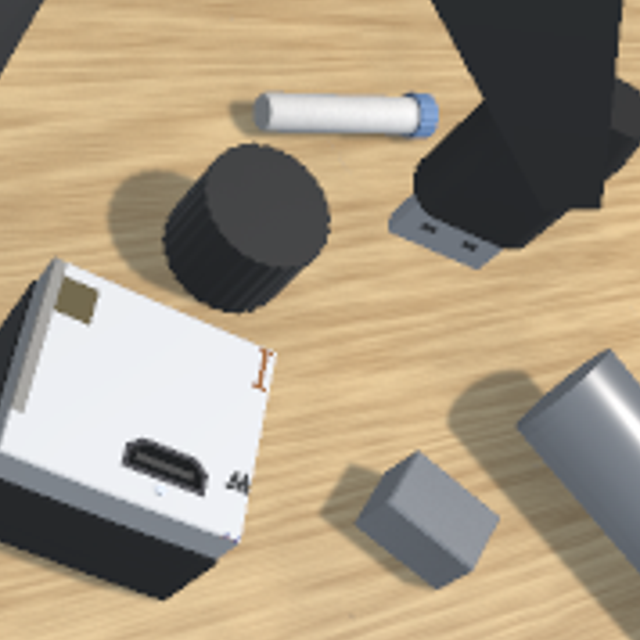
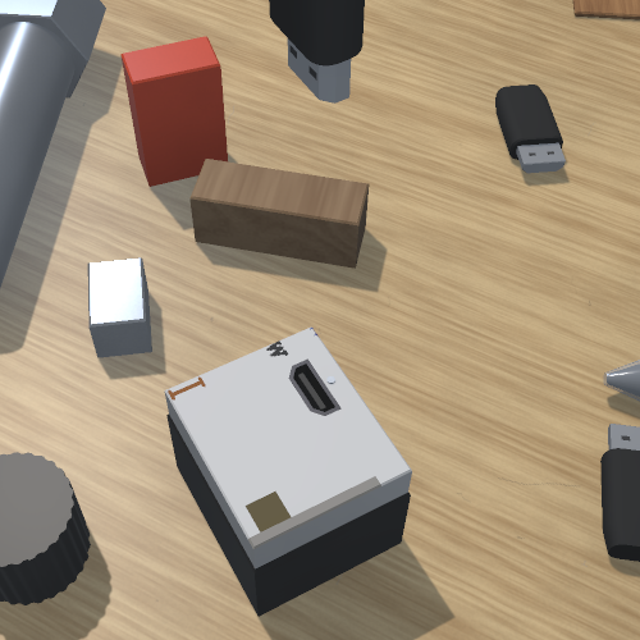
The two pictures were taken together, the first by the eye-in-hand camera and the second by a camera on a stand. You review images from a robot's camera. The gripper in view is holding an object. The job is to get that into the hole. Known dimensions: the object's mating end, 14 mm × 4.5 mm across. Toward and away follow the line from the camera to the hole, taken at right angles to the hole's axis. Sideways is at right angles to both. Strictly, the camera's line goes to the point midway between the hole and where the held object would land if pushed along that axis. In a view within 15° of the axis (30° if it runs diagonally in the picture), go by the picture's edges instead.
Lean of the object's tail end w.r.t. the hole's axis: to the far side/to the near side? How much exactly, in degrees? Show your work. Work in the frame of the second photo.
Tip at (315, 79)
10 mm back along its center line: (315, 26)
If it were straight, that would be at (316, 26)
The difference has a component of 0.3 px to the near side
At about 3.99 px/mm, that's 0.3 / 3.99 = 0.1 mm
Its tail end leans asin(0.1 / 10) = 1° that way, so its tip points to the far side
Answer: near side, 1°

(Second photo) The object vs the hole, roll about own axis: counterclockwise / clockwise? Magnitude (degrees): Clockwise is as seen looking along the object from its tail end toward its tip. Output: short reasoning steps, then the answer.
Across its tip, its midline runs from (303, 83) to (326, 74)
Matched to the hole, that would run from (303, 83) to (327, 74)
So it's rolled about 2° counterclockwise
Answer: counterclockwise, 2°

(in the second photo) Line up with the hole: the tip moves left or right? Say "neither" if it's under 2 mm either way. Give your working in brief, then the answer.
Tip at (315, 79), hole at (311, 389)
Gap along the axis ≈ 89.3 mm
Pushed straight in, it lands at (309, 385)
Its miss has a component of 2.4 px left
Scale that way ≈ 4.22 px/mm
Offset = 2.4 / 4.22 = 0.6 mm
Answer: neither
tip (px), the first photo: (433, 238)
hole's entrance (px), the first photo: (166, 464)
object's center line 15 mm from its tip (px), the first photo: (496, 183)
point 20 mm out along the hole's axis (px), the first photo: (211, 424)
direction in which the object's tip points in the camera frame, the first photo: [-0.61, 0.47, 0.63]
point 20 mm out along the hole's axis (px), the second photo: (313, 338)
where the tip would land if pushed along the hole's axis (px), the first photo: (172, 467)

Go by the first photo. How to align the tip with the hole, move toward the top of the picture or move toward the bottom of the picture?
up
